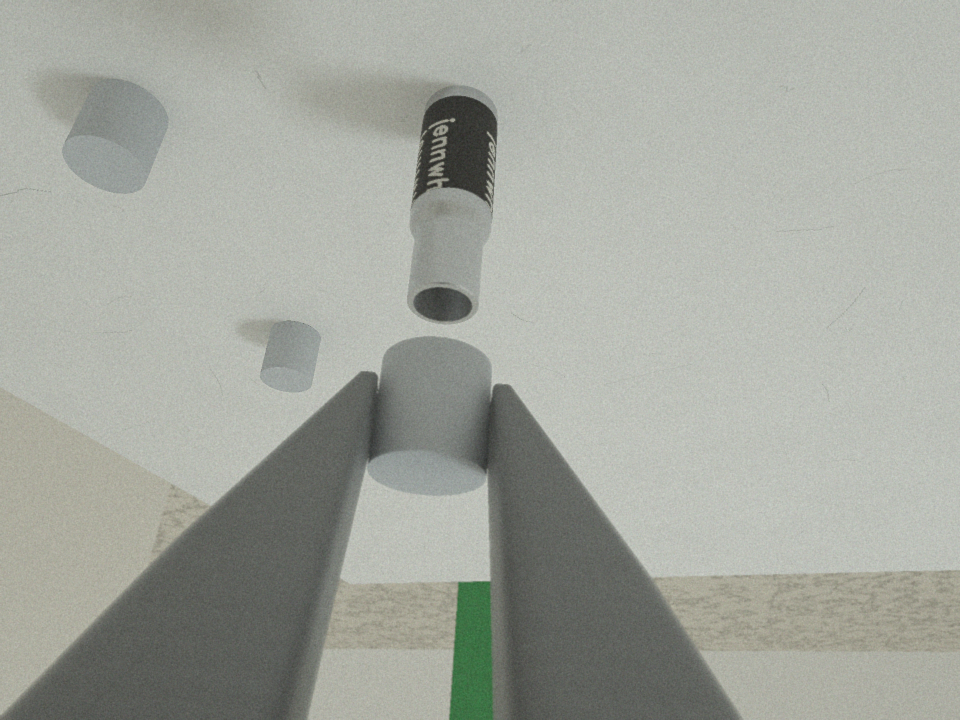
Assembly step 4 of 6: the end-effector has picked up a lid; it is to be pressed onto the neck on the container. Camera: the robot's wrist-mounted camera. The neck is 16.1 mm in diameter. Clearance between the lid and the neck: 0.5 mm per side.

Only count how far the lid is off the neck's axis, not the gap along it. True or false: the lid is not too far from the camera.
True
